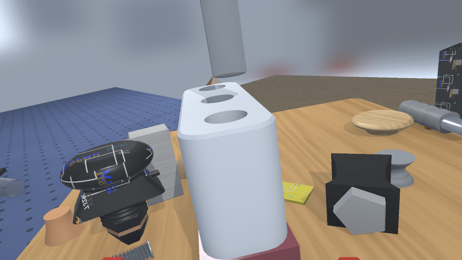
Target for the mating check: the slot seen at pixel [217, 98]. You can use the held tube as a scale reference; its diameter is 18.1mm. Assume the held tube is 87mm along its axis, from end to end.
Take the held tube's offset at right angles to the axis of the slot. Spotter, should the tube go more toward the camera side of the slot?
No

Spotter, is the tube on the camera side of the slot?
Yes

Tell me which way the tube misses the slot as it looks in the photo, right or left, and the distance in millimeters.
Right, 8.9 millimeters
